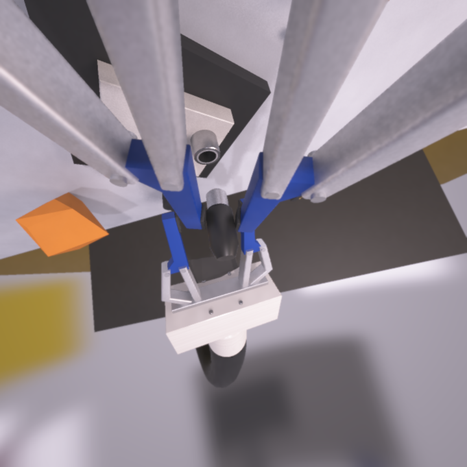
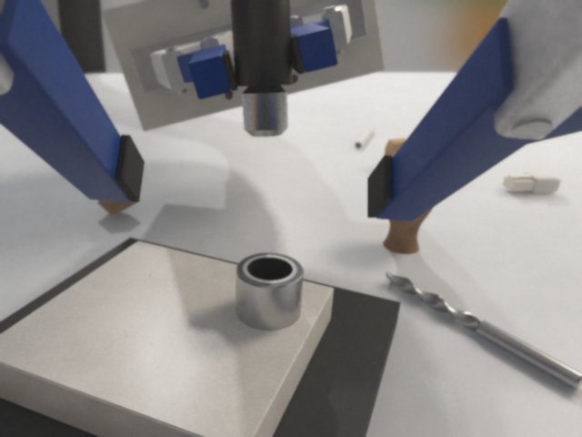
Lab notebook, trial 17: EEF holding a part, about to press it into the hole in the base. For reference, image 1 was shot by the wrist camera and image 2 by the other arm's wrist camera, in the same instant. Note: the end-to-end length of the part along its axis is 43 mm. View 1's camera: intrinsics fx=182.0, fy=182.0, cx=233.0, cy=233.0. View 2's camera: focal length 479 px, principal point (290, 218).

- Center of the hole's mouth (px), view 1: (207, 157)
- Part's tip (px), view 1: (215, 192)
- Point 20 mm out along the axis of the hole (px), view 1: (212, 180)
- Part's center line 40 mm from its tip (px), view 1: (225, 253)
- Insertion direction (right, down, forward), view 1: [-0.22, -0.95, 0.20]
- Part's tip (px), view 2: (266, 135)
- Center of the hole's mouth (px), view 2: (269, 268)
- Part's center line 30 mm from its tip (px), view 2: (261, 25)
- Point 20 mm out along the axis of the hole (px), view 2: (272, 206)
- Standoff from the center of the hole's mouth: 37 mm
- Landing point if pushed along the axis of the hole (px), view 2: (263, 245)
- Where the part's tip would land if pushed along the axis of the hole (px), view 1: (204, 143)
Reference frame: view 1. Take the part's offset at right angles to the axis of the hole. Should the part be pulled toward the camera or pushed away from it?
pushed
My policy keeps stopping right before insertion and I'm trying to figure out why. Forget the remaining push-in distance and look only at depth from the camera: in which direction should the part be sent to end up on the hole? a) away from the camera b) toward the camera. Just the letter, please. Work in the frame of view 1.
a
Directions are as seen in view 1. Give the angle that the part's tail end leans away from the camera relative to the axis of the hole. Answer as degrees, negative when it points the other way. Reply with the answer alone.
-9
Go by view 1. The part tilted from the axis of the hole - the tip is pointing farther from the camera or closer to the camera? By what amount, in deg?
Farther, 9 degrees
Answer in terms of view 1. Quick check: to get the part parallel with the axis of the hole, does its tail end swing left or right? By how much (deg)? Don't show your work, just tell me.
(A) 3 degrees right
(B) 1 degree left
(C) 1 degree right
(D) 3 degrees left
A
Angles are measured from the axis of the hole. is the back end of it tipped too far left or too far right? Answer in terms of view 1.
left
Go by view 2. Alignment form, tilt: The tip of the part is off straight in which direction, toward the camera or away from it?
The tip is off straight by 9° toward the camera.
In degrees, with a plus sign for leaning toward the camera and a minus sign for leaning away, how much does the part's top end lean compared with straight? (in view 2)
-9°
